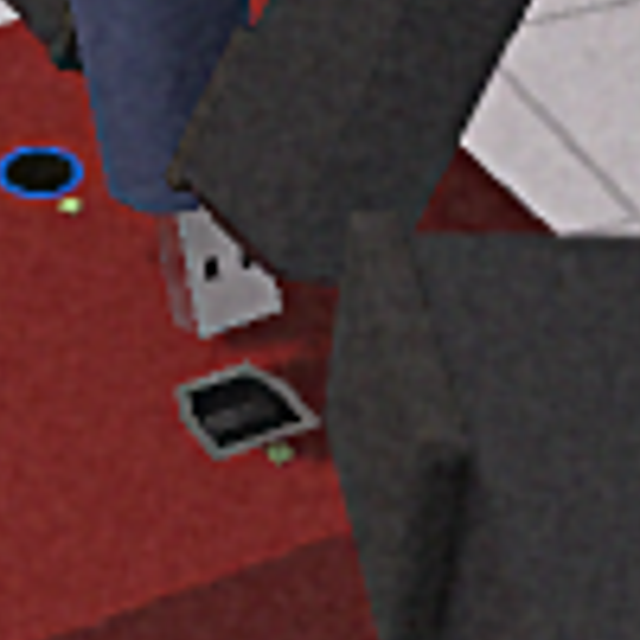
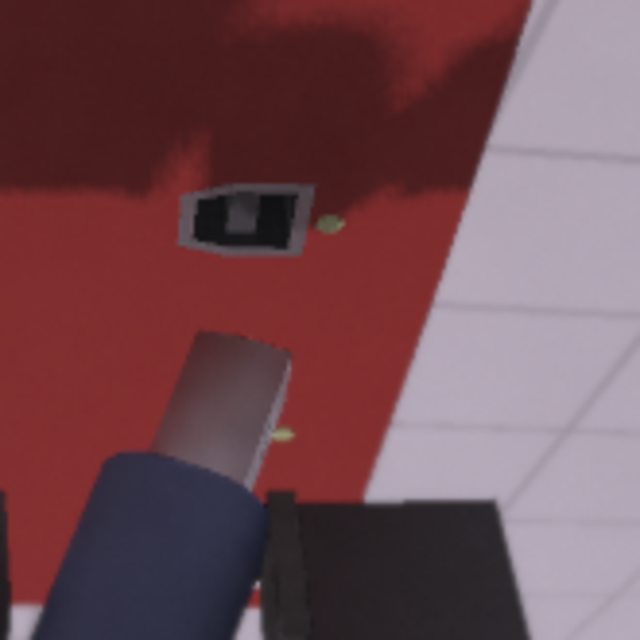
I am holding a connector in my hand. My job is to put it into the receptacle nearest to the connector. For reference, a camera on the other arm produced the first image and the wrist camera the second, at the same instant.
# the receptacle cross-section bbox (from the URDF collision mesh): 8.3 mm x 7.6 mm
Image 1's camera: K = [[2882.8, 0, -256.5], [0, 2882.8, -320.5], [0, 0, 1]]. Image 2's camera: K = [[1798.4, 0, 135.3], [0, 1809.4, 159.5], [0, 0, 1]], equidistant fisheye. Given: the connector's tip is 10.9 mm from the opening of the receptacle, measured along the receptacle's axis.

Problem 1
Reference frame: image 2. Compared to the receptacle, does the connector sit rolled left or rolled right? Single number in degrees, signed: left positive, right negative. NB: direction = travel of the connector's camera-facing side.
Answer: 1.4

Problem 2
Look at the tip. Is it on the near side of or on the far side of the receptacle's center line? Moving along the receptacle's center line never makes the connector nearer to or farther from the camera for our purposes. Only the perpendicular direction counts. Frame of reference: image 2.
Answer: far side

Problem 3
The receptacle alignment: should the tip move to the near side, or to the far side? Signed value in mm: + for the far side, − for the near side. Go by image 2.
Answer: -2

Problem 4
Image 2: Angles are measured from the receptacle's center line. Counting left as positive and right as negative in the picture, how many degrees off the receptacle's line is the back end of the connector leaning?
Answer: 20.5°

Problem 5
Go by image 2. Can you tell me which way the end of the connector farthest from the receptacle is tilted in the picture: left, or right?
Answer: Left
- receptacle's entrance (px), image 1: (239, 408)
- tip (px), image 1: (220, 315)
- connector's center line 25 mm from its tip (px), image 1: (167, 40)
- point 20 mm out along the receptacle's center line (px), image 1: (241, 226)
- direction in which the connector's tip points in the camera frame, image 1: [0.20, 0.97, 0.13]
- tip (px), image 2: (243, 359)
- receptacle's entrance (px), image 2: (243, 220)
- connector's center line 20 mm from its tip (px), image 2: (150, 599)
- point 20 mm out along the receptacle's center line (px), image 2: (252, 461)
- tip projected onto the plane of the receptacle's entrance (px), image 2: (239, 232)
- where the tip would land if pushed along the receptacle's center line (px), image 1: (219, 413)
